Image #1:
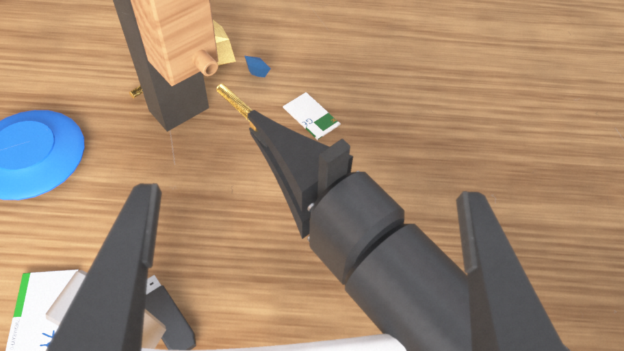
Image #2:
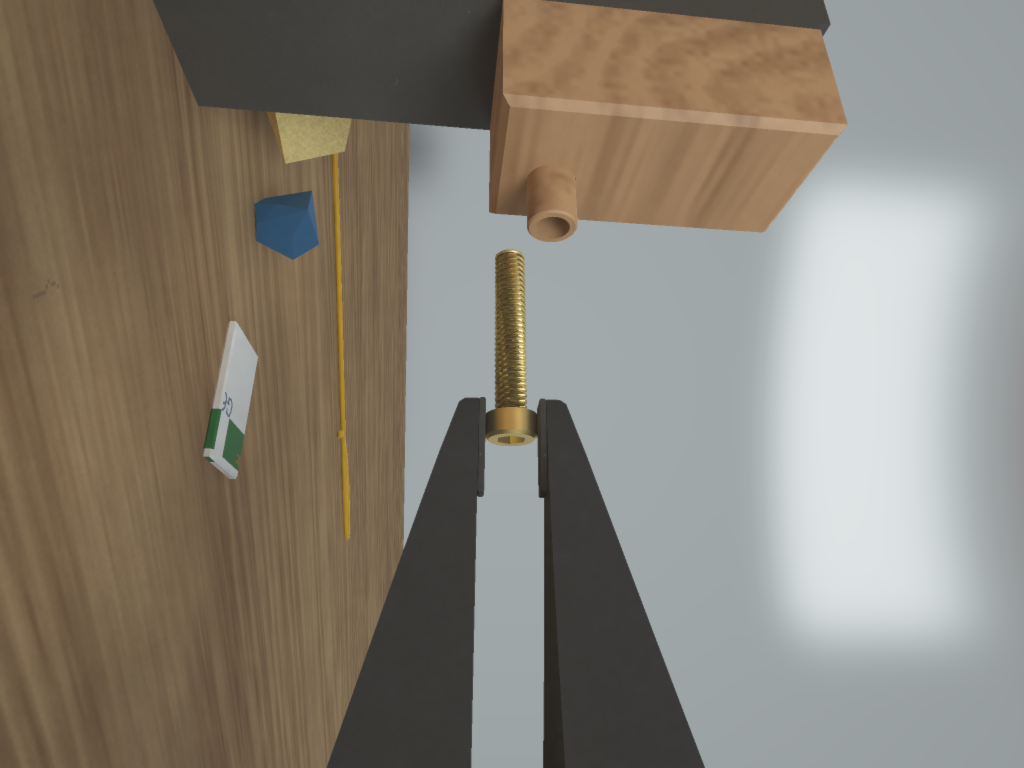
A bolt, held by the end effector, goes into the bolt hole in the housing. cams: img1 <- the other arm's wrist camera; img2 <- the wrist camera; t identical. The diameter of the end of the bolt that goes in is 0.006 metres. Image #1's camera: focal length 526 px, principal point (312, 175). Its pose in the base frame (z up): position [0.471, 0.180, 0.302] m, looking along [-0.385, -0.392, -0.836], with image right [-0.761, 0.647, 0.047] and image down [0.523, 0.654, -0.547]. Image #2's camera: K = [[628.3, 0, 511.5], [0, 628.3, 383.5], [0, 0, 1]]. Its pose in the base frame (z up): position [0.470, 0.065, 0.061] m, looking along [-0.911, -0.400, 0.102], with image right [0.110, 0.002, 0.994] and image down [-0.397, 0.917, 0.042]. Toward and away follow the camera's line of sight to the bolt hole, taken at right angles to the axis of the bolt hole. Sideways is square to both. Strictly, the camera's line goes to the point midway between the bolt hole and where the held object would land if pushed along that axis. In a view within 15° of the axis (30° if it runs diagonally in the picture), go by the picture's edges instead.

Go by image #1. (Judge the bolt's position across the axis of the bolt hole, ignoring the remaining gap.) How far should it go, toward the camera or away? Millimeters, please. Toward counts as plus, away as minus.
+7.9 mm
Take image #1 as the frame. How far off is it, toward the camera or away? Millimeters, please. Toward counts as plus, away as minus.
-7.9 mm
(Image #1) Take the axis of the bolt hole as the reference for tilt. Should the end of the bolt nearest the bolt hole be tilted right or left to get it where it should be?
right
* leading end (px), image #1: (220, 87)
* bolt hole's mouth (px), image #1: (211, 69)
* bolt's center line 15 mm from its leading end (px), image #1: (236, 102)
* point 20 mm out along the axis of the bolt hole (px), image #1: (231, 89)
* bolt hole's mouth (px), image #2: (552, 228)
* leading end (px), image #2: (509, 257)
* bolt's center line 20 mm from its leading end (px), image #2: (510, 349)
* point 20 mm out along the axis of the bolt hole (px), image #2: (555, 314)
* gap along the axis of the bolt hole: 7.7 mm
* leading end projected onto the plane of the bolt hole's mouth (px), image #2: (509, 224)
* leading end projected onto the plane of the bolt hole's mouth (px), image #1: (212, 79)
